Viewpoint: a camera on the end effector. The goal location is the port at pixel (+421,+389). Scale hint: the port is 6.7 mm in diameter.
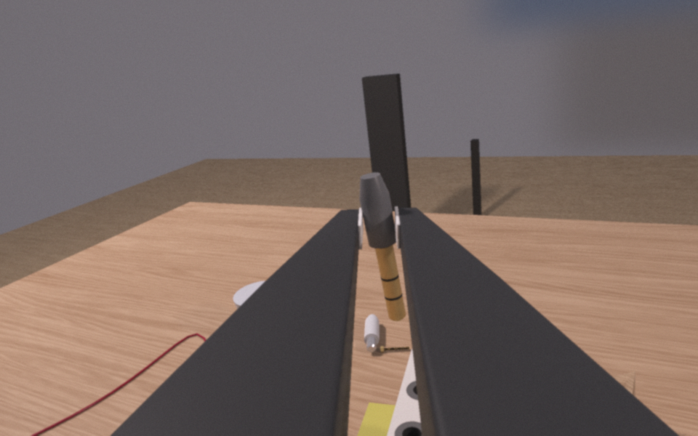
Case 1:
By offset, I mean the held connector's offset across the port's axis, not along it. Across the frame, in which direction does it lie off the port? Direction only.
left
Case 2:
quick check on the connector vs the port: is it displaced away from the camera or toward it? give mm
toward the camera, 1.2 mm
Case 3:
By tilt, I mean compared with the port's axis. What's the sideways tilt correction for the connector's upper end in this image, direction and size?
Right, 5°
